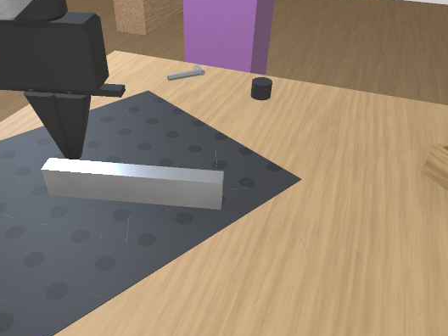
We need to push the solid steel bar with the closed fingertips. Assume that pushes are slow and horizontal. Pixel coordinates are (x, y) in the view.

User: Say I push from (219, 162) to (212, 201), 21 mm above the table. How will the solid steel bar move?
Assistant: It slides, and turns clockwise by about 20° (seen from above).
